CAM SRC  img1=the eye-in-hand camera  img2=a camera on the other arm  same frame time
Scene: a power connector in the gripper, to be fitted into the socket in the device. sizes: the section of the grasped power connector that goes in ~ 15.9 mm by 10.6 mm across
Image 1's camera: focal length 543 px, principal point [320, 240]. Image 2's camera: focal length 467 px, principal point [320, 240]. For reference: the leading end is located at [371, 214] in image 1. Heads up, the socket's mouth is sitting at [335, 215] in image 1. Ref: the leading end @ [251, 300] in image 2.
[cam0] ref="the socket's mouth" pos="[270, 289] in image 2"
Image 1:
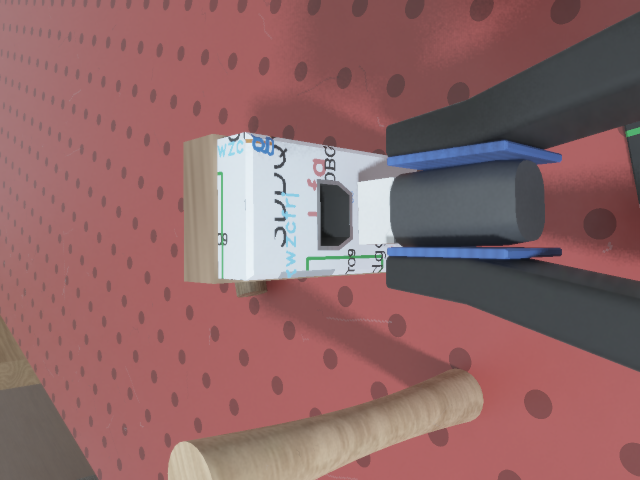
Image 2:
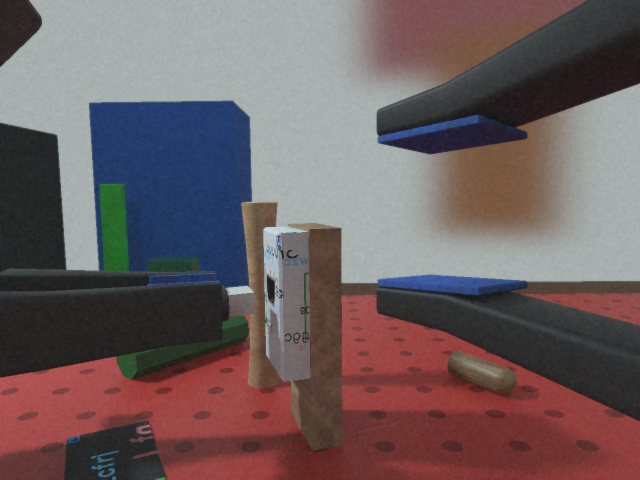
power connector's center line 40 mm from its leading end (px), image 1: [517, 201]
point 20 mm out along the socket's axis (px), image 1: [393, 211]
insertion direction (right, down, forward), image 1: [-0.68, 0.01, 0.73]
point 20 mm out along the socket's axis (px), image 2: [227, 293]
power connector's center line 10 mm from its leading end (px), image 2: [230, 302]
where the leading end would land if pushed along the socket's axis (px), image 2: [271, 298]
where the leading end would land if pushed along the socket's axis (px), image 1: [346, 215]
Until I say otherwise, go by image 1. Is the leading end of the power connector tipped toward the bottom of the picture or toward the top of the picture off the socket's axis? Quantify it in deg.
down, 1°
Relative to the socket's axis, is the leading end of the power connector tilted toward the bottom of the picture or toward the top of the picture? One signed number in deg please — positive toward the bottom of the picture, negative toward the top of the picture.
+1
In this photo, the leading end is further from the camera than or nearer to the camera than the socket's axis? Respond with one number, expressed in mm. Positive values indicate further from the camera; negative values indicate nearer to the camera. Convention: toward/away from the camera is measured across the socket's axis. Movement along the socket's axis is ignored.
+4
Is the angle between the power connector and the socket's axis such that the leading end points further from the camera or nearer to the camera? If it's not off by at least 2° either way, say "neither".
neither
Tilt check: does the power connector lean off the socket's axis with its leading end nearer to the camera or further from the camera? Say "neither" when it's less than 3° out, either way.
neither
